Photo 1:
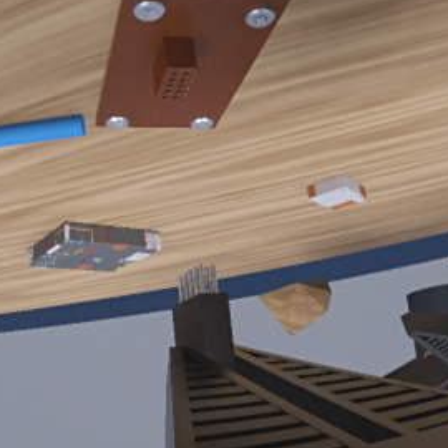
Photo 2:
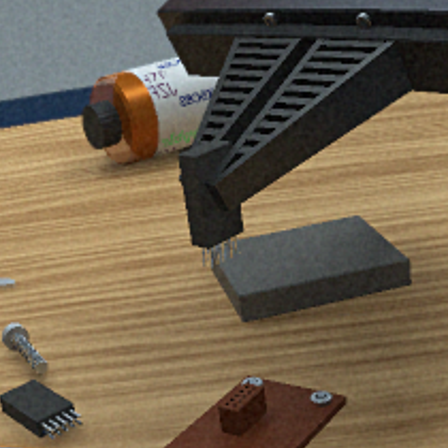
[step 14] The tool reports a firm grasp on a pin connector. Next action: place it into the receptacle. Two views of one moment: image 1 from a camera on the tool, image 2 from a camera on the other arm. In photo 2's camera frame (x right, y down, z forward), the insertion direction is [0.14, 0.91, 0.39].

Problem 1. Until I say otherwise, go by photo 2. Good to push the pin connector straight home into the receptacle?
No. Turn the pin connector 9.8° anticlockwise, as seen from its rear end. Then slide it straight in.
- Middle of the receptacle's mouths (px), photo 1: [175, 86]
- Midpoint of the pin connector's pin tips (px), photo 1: [195, 270]
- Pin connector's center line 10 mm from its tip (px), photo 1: [200, 319]
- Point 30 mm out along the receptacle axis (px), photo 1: [189, 212]
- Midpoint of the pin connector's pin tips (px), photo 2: [221, 259]
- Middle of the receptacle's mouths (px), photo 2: [241, 395]
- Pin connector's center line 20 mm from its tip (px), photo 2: [210, 188]
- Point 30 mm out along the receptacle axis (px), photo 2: [227, 301]
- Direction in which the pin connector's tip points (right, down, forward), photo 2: [0.14, 0.91, 0.39]
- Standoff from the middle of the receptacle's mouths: 4.23 cm
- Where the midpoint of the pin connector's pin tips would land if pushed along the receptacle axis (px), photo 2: [241, 395]
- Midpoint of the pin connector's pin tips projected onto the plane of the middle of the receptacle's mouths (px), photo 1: [175, 86]
